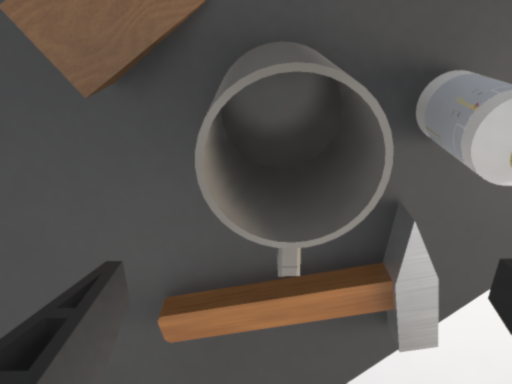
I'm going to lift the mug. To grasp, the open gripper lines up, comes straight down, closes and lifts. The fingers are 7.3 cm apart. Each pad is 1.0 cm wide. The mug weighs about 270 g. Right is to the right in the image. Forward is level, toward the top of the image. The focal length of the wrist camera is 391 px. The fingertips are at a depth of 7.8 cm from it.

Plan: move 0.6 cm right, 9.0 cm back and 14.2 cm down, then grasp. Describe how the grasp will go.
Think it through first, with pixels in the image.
Open fingertips: (224, 253) and (341, 252)
Their height above the table: 6.0 cm
Way in: clear.
The fingers overlap it by 2.9 cm from their tips.
Width at the pads: 1.1 cm
Once gripped, the pads press on it head-on.
Weight: about 270 g
Center of mass: (285, 138), 6.5 cm horizontally from the middle of where it's gripped
The pads can hold that.
Answer: It's held firmly, and lifts cleanly.

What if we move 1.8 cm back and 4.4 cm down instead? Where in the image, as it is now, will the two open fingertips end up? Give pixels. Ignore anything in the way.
(175, 238) and (403, 236)

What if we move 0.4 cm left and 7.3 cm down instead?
(174, 155) and (372, 153)

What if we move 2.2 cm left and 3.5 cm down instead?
(85, 201) and (345, 199)
